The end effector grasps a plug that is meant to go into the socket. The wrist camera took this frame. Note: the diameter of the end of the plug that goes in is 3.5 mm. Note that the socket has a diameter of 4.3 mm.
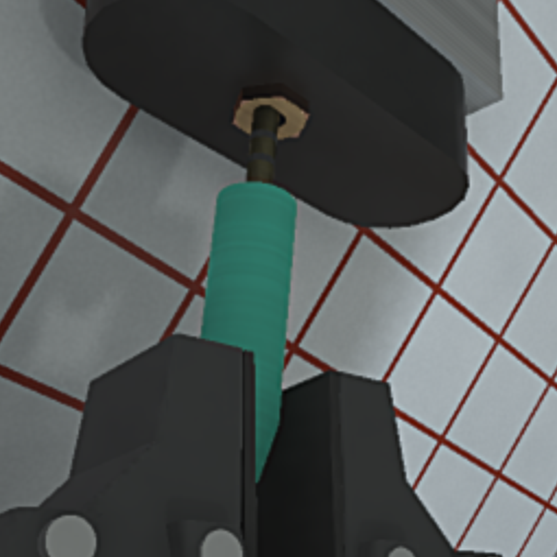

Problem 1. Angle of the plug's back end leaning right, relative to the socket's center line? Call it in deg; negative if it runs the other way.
-3

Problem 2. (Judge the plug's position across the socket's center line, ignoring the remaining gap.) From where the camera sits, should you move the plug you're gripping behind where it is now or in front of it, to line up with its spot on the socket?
Behind

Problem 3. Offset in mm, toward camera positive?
2 mm

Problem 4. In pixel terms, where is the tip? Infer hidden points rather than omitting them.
(266, 110)

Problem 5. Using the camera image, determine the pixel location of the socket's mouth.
(270, 119)

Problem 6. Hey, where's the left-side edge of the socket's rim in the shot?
(254, 118)

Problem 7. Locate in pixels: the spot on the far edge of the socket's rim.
(270, 128)

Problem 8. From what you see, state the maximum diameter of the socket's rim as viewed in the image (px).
32 px

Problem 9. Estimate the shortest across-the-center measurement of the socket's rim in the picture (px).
19 px

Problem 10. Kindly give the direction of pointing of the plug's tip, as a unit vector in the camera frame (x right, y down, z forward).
[0.05, -0.93, 0.36]

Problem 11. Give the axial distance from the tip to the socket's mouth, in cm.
0.0 cm

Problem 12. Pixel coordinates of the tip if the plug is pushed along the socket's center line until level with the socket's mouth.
(266, 108)

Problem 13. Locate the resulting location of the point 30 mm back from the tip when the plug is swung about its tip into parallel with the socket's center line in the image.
(259, 320)
